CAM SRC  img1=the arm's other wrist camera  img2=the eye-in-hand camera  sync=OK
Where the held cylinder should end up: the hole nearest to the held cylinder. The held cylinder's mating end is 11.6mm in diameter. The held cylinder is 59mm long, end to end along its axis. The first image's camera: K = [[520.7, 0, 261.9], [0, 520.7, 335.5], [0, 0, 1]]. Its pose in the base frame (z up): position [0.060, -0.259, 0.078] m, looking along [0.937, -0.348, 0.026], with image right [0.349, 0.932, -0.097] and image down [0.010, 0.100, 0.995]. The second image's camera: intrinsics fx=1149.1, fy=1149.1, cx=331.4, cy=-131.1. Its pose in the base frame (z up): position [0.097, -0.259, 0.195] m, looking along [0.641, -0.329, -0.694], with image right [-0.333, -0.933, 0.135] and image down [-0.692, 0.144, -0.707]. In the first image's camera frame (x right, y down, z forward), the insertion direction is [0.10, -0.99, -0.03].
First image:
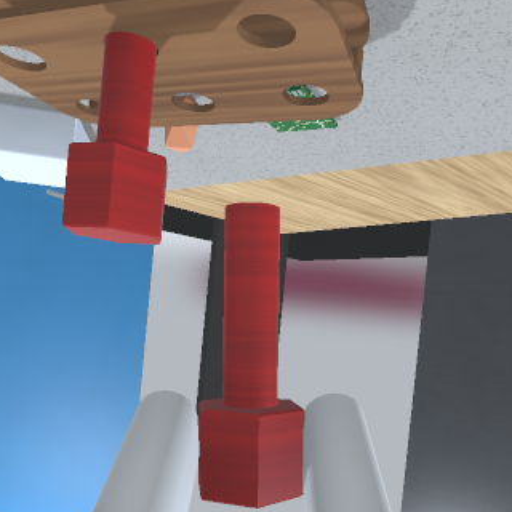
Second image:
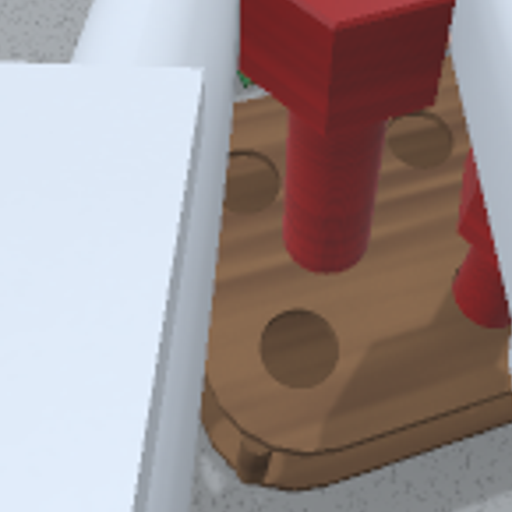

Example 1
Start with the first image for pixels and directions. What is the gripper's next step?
Swing the held cylinder's back end 5 degrees left, pivoting on its tip. Move the held cylinder 0.7 mm left. Then slide it straight in.
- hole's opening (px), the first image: [266, 31]
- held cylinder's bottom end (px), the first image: [252, 208]
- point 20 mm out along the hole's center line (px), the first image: [257, 128]
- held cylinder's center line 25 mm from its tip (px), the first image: [251, 327]
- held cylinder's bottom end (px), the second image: [326, 233]
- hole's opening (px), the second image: [299, 348]
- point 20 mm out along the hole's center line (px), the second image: [315, 289]
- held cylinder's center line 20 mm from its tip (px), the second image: [334, 151]
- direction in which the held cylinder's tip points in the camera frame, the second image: [-0.05, 0.71, 0.70]
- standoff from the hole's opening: 36.6 mm
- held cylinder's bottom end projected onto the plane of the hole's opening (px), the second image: [295, 348]
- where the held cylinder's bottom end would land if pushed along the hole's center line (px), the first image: [269, 32]
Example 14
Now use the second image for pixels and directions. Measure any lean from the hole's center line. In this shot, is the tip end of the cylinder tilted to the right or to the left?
It's tilted to the right.
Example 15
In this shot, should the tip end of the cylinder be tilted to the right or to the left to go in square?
It should be tilted to the left.
